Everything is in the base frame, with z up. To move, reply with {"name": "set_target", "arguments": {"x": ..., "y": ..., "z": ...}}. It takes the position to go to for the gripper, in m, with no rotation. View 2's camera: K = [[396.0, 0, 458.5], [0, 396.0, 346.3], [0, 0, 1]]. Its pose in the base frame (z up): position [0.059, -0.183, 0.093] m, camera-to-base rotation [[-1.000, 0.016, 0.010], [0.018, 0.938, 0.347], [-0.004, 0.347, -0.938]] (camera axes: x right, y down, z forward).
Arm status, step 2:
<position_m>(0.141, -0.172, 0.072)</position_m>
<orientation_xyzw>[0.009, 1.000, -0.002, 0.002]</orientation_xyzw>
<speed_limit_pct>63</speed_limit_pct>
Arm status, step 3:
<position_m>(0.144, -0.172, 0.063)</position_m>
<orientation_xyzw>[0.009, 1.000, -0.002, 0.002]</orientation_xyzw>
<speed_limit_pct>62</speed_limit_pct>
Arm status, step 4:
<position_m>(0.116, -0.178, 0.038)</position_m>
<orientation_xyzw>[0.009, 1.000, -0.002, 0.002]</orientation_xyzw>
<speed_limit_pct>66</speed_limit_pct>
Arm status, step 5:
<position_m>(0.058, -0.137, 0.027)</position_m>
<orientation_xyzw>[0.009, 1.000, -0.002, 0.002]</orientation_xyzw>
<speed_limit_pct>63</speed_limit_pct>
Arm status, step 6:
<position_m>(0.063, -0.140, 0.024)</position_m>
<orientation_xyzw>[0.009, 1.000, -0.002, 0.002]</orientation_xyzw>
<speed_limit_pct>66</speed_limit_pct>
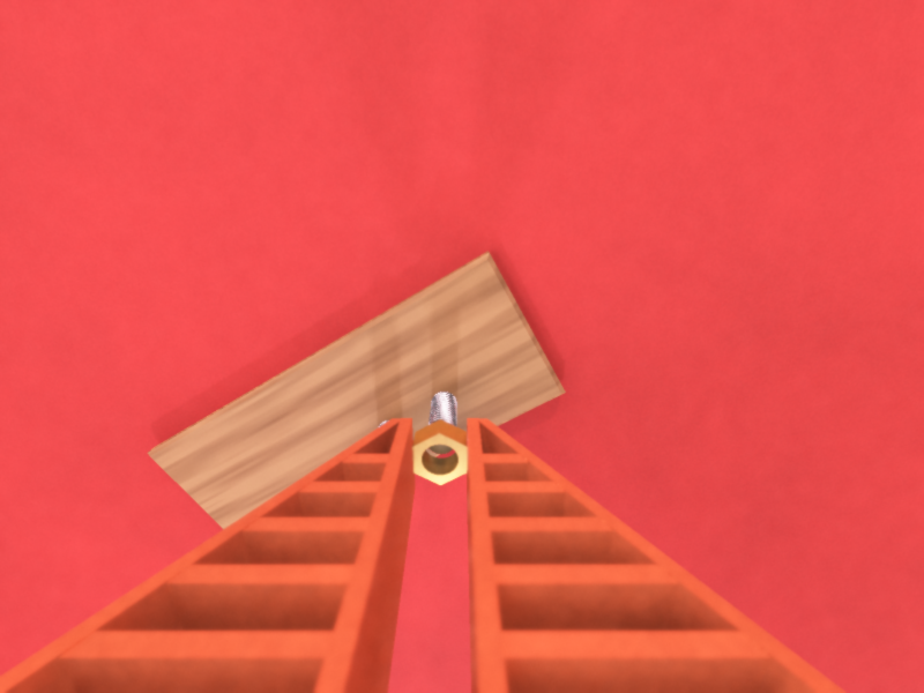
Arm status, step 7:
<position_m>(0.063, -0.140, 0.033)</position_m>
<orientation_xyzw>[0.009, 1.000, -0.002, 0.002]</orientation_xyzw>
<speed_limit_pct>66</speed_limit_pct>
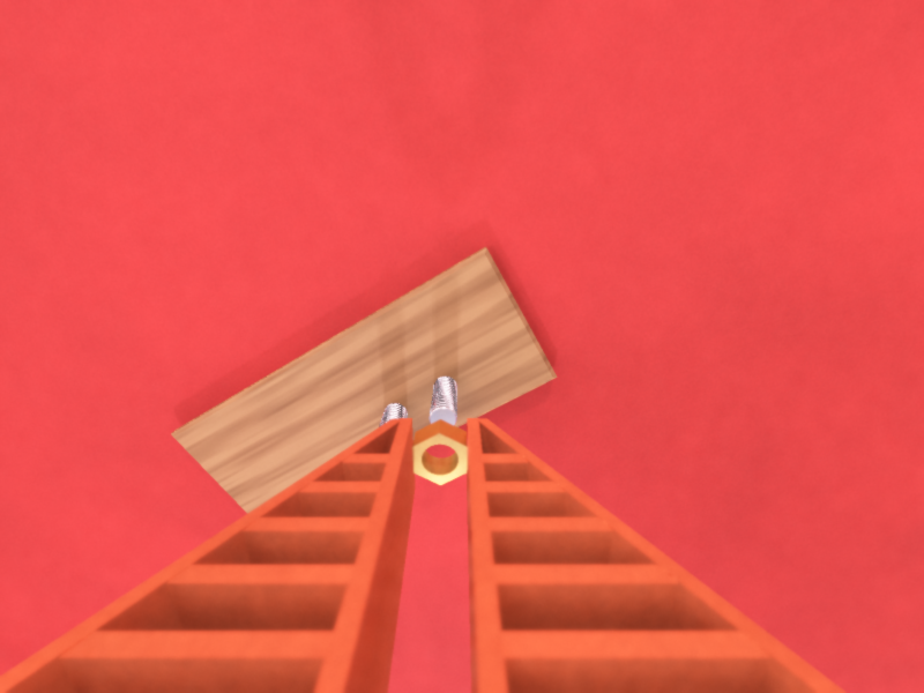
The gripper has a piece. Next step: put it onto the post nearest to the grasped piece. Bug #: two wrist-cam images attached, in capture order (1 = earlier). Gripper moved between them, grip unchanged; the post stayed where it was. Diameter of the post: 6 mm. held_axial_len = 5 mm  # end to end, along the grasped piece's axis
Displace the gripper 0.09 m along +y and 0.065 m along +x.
{"name": "set_target", "arguments": {"x": 0.128, "y": -0.050, "z": 0.033}}
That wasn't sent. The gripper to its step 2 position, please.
{"name": "set_target", "arguments": {"x": 0.141, "y": -0.172, "z": 0.072}}
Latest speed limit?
66%
